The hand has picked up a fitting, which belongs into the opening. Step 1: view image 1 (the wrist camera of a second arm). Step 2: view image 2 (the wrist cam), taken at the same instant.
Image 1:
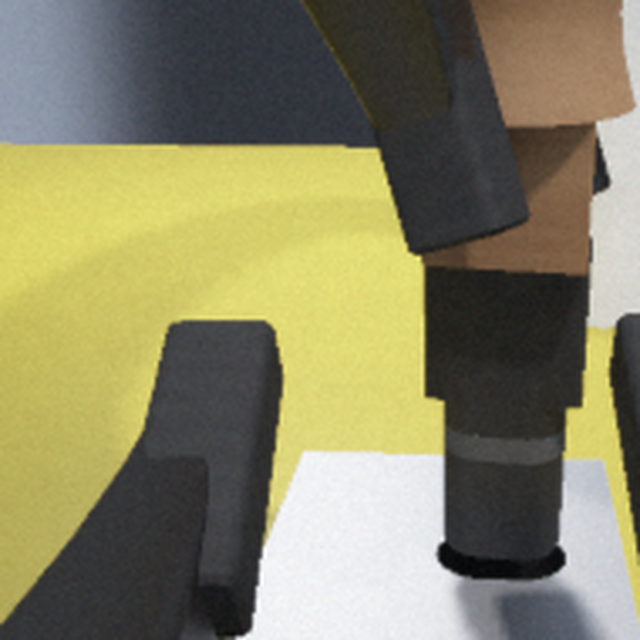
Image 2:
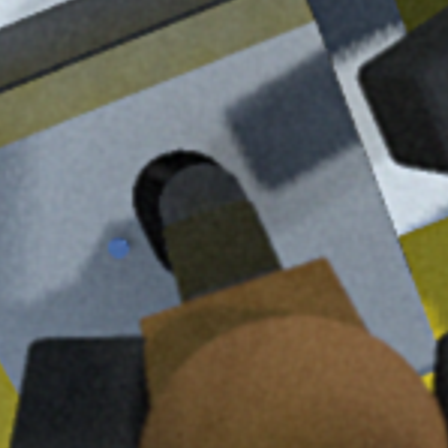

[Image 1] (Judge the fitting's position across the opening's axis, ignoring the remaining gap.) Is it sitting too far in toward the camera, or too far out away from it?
Too far in toward the camera
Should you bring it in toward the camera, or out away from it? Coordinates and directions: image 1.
Out away from it
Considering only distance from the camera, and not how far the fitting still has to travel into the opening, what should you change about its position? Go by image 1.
Move it farther from the camera
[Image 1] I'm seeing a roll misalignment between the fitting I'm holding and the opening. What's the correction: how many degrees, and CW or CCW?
5° CCW
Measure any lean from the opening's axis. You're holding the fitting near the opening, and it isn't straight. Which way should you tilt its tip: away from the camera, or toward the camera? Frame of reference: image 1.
toward
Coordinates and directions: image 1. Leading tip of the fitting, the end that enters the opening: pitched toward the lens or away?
Away
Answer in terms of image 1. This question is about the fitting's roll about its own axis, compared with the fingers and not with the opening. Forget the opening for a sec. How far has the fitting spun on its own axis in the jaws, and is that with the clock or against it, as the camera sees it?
15 degrees against the clock
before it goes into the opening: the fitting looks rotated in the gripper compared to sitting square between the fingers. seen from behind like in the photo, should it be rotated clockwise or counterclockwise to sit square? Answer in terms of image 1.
clockwise
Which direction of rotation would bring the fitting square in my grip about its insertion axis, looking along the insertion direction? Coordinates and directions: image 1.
Clockwise
